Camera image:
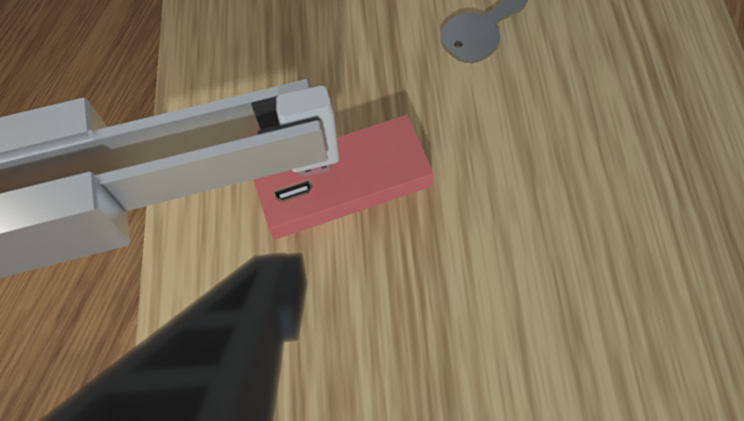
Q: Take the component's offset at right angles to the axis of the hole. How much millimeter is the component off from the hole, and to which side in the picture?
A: 10.9 mm to the right

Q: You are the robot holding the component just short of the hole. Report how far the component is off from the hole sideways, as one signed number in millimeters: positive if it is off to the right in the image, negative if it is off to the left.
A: +10.9 mm

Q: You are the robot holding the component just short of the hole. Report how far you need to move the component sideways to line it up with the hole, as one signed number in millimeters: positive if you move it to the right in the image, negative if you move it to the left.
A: -10.9 mm

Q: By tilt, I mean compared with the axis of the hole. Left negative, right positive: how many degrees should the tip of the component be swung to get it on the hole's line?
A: 2.0°

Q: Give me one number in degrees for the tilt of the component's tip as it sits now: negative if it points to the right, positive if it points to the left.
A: +2.0°

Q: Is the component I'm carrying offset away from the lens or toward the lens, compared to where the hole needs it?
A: It's offset away from the lens.

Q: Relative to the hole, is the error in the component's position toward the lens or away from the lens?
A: Away from the lens

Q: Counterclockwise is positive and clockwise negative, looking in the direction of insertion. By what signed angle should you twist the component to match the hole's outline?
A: +4.8°

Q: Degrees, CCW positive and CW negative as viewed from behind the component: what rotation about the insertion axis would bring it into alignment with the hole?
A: 4.8°
